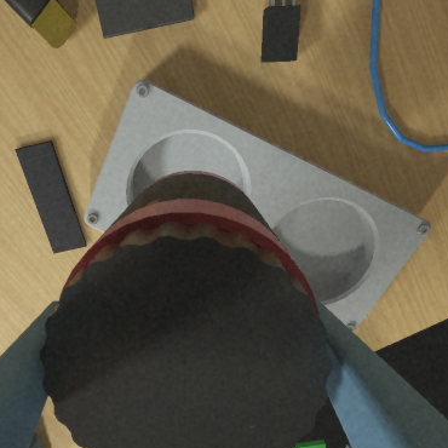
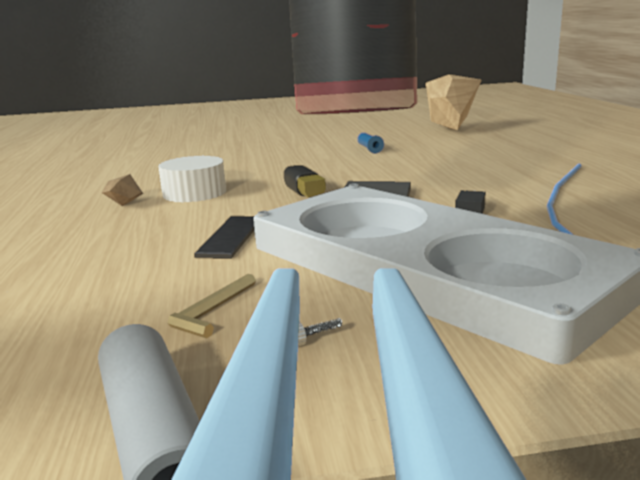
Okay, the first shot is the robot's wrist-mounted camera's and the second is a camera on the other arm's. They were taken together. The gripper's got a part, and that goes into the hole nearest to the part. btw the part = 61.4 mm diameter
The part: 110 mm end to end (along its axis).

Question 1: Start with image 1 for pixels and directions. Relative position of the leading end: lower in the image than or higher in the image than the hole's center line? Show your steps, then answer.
Leading end at (192, 241), hole at (188, 195)
Gap along the axis ≈ 58.4 mm
Pushed straight in, it lands at (188, 205)
Its miss has a component of 10.2 px toward the bottom of the picture
Scale that way ≈ 1.74 px/mm
Offset = 10.2 / 1.74 = 5.9 mm
Answer: Lower
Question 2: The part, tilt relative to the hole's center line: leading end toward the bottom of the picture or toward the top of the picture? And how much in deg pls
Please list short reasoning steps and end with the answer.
Leading end at (192, 241)
50 mm back along its center line: (189, 278)
If it were straight, that would be at (197, 292)
The difference has a component of 13.3 px toward the top of the picture
At about 2.68 px/mm, that's 13.3 / 2.68 = 5.0 mm
Its back end leans asin(5.0 / 50) = 6° that way, so its leading end points toward the bottom of the picture
Answer: 6° down
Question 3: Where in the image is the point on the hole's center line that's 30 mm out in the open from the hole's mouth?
(190, 210)
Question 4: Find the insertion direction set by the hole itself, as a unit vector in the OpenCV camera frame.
[0.00, -0.43, 0.90]
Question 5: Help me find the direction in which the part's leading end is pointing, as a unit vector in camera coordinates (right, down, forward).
[0.06, -0.34, 0.94]
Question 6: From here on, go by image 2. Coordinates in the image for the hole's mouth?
(362, 215)
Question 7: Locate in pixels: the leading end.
(356, 110)
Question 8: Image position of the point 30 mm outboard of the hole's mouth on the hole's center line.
(361, 162)
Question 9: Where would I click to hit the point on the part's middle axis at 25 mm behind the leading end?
(354, 59)
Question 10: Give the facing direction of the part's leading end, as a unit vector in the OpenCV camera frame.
[0.06, 0.97, 0.24]
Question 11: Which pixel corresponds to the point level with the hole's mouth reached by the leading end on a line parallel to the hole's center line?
(359, 219)
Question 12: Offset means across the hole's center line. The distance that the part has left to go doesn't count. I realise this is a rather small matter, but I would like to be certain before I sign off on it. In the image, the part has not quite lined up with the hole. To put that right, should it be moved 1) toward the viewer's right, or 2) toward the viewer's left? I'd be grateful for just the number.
1
